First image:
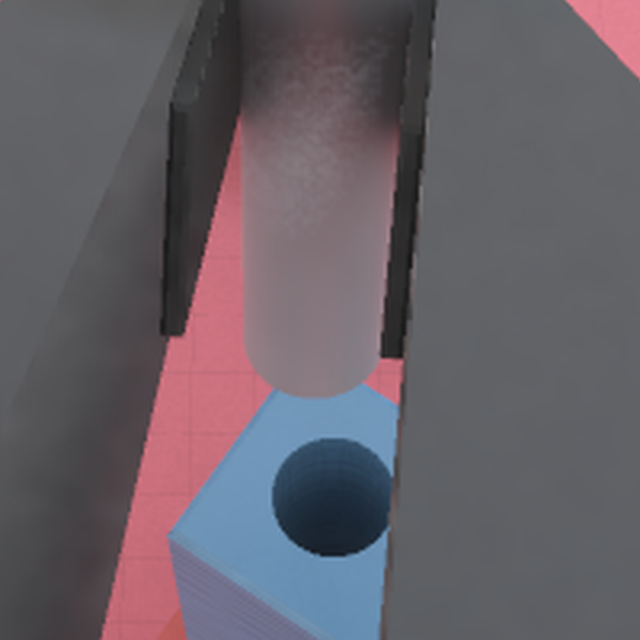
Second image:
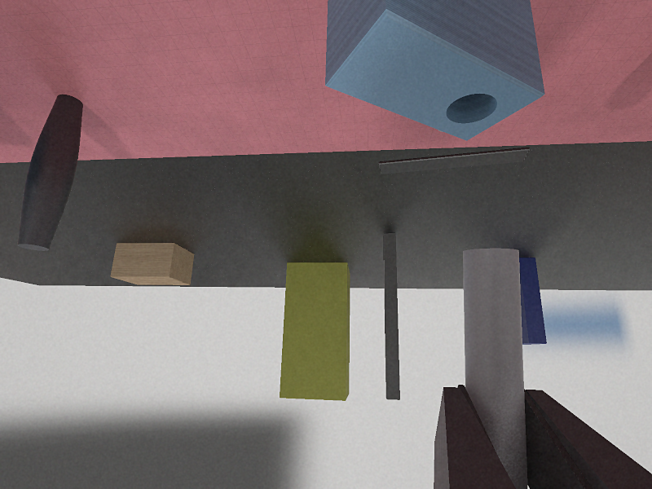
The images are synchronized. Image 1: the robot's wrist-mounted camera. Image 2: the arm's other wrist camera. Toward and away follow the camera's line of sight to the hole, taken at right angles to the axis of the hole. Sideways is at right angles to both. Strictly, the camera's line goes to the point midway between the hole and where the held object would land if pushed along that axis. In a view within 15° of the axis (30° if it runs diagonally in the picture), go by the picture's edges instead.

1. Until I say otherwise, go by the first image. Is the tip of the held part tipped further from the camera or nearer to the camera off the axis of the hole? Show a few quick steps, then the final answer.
If it were straight, the held part would be seen about 22° from end-on
It's seen about 30° from end-on
Its tail end leans 30 - 22 = 8° further from the camera, so its tip points nearer to the camera
Answer: nearer
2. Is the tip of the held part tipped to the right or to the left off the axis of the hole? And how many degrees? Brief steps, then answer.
Tip at (313, 336)
30 mm back along its center line: (322, 116)
If it were straight, that would be at (314, 173)
The difference has a component of 6.3 px to the right
At about 14.51 px/mm, that's 6.3 / 14.51 = 0.4 mm
Its tail end leans asin(0.4 / 30) = 1° that way, so its tip points to the left
Answer: left, 1°
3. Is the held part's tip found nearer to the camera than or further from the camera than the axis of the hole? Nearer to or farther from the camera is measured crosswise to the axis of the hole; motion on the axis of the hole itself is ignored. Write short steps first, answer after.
The first image: tip at (313, 336), hole at (333, 496)
The second image: tip at (490, 251), hole at (471, 109)
Let g be the gap along the axis, d the offset away from the first image's camera, and s the offset to the right in the first image
s ≈ -1.9 mm
In the first image it looks 12.6 mm out along the axis: 0.3 g + 0.95 d + 0.01 s = 12.6
In the second image it looks 30.6 mm out along the axis: 0.83 g + 0.53 d - 0.18 s = 30.6
Solving: g = 35.0 mm, d = 2.2 mm
Answer: further
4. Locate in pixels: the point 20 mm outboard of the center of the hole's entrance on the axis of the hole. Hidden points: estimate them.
(335, 425)
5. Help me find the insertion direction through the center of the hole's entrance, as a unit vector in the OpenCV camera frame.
[0.00, 0.48, 0.88]
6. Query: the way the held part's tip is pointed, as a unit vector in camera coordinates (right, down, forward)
[-0.01, 0.61, 0.80]
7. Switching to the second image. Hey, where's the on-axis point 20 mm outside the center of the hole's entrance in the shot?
(478, 184)
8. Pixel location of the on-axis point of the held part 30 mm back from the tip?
(494, 392)
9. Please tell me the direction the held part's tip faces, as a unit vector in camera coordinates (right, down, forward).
[0.03, -0.99, 0.13]
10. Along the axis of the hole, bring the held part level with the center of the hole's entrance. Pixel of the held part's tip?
(476, 114)
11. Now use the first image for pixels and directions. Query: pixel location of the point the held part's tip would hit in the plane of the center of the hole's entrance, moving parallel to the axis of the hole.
(313, 474)
